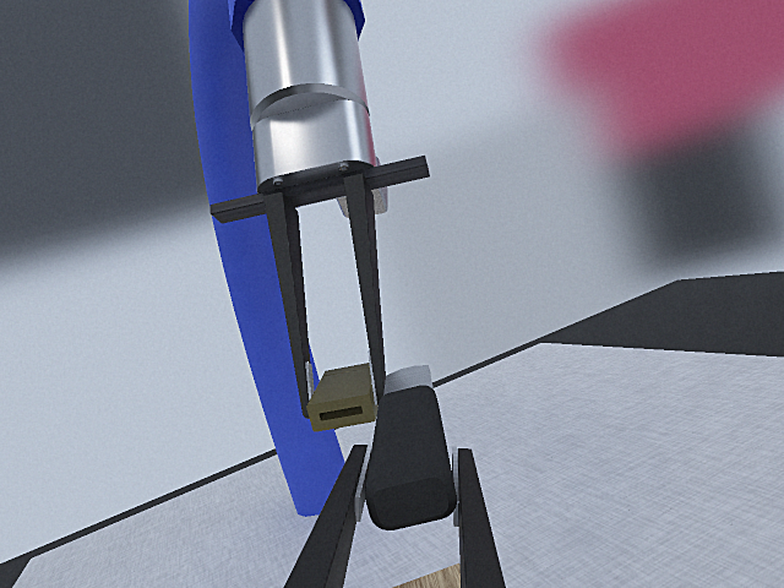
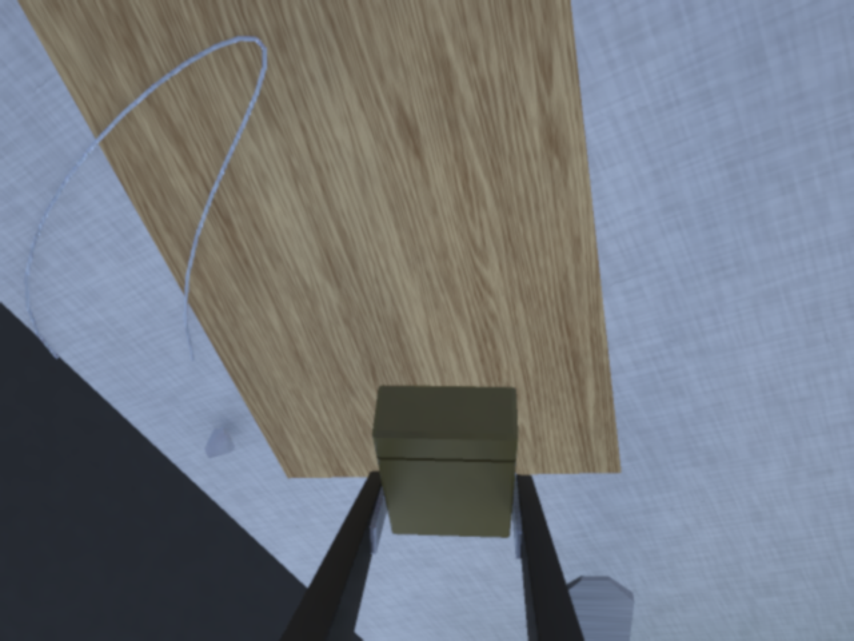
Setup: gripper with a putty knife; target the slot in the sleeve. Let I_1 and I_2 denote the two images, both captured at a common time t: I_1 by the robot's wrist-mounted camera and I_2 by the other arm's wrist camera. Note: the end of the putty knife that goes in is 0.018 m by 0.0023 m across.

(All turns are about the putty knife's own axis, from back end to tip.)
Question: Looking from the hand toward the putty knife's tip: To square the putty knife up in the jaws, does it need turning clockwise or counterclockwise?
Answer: Clockwise
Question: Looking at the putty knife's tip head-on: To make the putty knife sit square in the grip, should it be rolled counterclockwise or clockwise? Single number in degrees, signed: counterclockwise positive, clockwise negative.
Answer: 15
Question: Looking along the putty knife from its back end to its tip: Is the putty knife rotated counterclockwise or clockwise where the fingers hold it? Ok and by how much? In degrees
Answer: Counterclockwise, 15°
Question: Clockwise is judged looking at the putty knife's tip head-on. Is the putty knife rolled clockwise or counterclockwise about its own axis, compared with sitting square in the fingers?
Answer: Clockwise
